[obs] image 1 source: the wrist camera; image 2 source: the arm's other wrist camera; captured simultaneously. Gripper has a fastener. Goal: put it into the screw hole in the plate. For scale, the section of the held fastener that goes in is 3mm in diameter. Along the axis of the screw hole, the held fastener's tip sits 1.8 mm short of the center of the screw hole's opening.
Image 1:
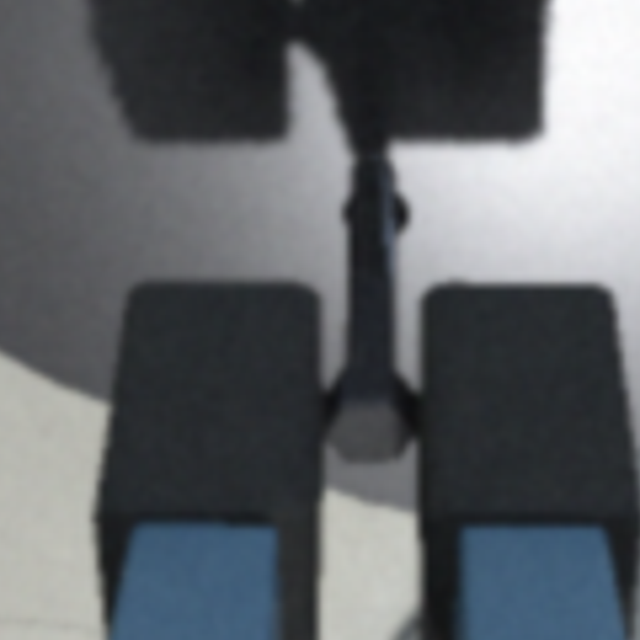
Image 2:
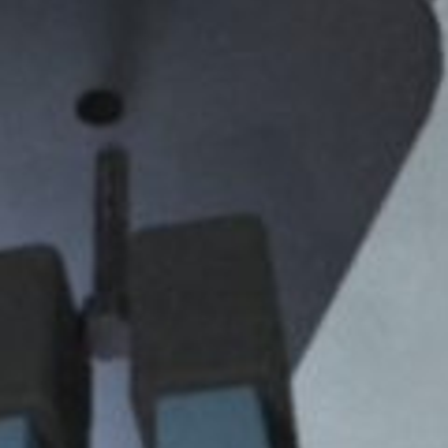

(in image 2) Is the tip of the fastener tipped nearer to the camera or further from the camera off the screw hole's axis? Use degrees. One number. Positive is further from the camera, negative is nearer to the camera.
6
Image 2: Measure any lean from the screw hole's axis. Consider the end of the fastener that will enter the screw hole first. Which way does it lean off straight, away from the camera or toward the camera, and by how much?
Away from the camera, 6°
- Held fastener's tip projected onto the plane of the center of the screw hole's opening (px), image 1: (373, 156)
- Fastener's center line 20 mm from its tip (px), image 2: (110, 312)
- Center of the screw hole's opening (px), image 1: (376, 214)
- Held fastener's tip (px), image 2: (111, 156)
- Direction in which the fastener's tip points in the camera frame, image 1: [0.01, -0.57, 0.82]
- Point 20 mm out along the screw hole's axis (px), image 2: (101, 277)
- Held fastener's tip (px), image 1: (372, 171)
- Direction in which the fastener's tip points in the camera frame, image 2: [0.01, -0.57, 0.82]
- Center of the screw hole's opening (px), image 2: (100, 108)
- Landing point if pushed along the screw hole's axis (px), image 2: (111, 142)
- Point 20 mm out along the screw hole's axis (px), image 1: (374, 407)
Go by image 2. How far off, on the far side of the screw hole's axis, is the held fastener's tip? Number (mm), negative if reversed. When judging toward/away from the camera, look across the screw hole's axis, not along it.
4.1
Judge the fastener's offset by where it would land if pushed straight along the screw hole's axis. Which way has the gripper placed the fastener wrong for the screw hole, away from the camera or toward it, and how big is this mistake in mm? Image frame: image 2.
Away from the camera, 4.1 mm.
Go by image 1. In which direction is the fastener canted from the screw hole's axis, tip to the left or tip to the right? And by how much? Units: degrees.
0°
